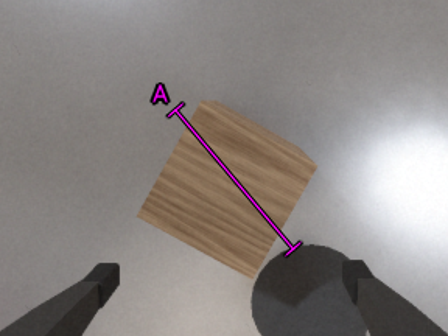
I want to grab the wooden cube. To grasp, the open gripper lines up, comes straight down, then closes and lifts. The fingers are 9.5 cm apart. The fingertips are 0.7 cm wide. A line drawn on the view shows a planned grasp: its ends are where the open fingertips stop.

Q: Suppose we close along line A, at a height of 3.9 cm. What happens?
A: It's held firmly, and lifts cleanly.
